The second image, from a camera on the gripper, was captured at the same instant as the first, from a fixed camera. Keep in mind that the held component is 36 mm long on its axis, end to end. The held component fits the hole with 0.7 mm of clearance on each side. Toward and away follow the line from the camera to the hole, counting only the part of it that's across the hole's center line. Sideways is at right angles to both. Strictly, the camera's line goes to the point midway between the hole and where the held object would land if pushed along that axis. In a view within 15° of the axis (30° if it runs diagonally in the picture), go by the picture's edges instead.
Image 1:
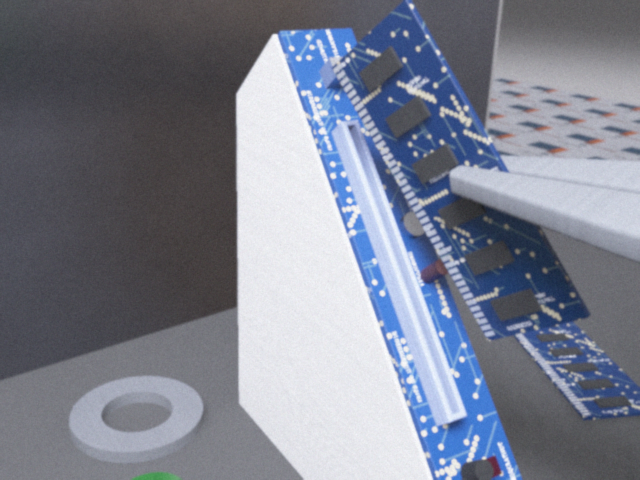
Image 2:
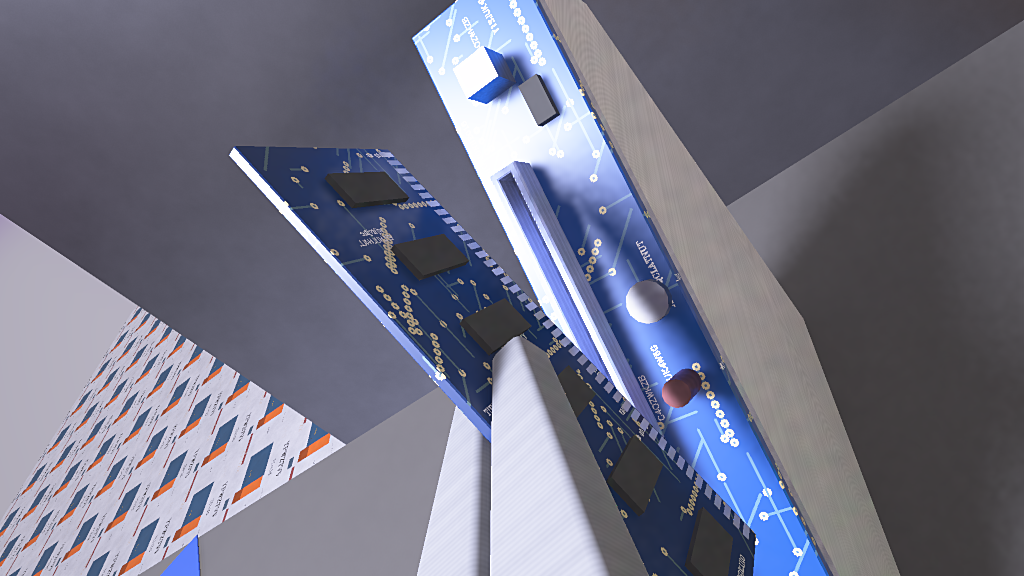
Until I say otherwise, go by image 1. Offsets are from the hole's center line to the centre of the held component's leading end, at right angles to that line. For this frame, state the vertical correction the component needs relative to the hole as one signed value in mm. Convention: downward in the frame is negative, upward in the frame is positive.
-11.7 mm
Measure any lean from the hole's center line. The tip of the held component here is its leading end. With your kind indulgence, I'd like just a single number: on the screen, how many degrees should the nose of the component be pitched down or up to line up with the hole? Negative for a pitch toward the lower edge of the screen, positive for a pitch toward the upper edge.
-7°
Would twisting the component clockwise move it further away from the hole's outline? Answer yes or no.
No
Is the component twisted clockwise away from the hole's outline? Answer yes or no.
No
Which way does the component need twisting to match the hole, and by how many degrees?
Clockwise, 17°
